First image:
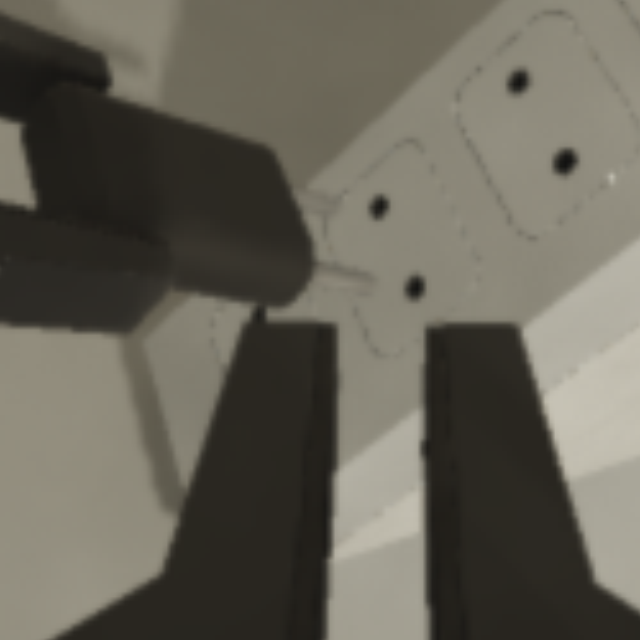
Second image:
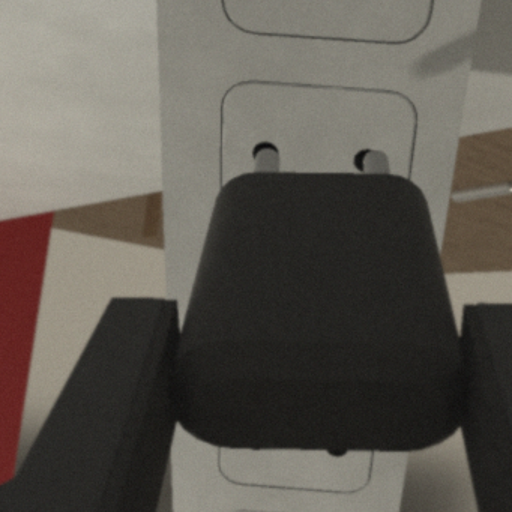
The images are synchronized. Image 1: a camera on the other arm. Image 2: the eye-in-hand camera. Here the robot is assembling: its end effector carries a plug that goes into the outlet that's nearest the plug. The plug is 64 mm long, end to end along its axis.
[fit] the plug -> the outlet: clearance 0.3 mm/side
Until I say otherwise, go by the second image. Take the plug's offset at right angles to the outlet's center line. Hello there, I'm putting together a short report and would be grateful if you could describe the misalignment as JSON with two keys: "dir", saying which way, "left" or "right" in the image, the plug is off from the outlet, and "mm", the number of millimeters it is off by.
{"dir": "right", "mm": 1.1}
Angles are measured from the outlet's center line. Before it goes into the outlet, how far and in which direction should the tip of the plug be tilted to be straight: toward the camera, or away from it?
2° toward the camera
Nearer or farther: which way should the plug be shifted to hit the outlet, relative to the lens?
Farther
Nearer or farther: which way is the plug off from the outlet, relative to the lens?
Nearer
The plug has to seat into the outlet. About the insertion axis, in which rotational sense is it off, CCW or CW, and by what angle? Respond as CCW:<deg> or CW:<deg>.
CCW:3
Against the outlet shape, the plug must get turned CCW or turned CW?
CW
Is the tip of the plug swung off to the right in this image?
No.
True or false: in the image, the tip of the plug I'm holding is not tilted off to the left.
False
